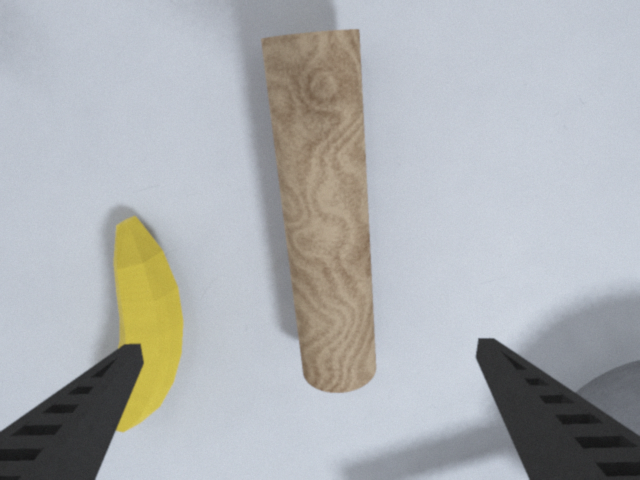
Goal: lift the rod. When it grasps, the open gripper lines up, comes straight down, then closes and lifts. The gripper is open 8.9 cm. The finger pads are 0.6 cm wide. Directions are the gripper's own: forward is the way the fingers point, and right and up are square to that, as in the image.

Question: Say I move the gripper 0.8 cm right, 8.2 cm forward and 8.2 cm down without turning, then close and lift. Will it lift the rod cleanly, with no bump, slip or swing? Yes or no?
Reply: No

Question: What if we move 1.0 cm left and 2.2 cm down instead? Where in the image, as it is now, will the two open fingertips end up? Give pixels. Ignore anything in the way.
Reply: (116, 418) and (430, 412)

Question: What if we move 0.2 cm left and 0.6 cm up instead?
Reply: (131, 333) and (472, 327)
